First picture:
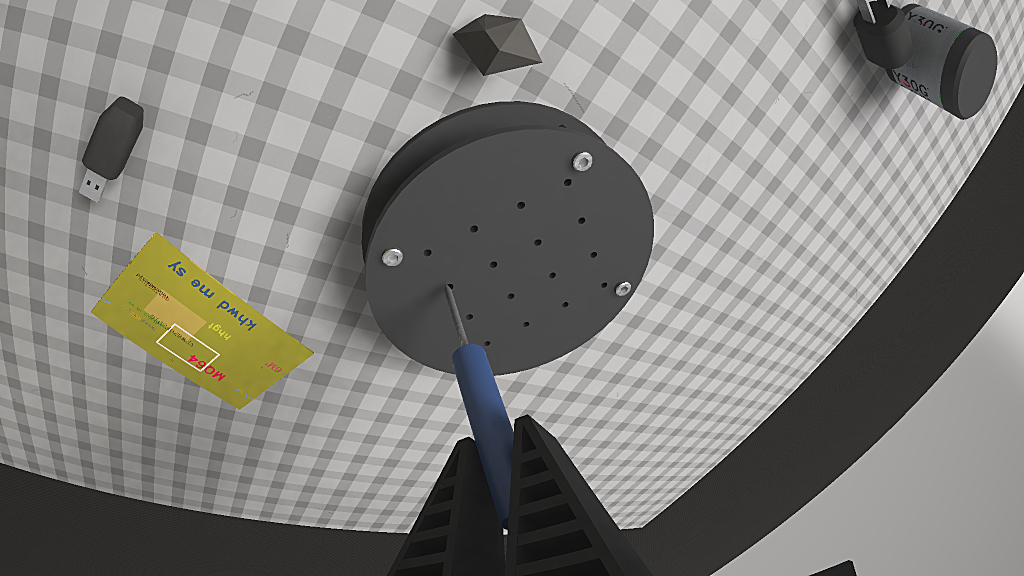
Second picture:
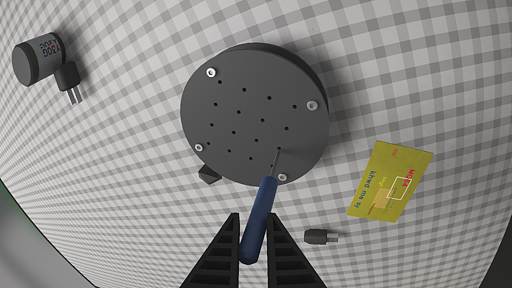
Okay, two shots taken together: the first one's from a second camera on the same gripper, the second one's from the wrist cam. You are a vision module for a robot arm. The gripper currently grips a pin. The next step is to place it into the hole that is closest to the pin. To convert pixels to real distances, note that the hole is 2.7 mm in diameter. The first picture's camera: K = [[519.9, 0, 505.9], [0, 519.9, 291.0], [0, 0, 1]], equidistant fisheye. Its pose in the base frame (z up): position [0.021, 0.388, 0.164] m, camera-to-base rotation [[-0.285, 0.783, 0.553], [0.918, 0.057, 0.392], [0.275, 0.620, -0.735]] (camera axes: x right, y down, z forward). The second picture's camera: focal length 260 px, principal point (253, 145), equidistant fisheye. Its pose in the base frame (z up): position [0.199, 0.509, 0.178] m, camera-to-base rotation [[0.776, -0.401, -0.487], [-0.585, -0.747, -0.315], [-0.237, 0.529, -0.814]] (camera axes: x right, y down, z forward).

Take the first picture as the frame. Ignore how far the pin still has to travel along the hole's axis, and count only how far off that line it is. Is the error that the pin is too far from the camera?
No

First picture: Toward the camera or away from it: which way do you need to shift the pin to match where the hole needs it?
Away
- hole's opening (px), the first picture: (449, 286)
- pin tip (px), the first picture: (445, 284)
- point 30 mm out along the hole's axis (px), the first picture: (468, 347)
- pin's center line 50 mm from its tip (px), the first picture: (480, 395)
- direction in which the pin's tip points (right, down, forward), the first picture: [-0.27, -0.62, 0.74]
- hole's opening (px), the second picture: (279, 148)
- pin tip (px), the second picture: (279, 150)
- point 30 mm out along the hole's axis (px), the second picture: (271, 174)
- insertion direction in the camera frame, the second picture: [0.24, -0.53, 0.81]
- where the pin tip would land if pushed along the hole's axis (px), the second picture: (279, 150)
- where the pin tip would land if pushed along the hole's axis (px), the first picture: (445, 283)
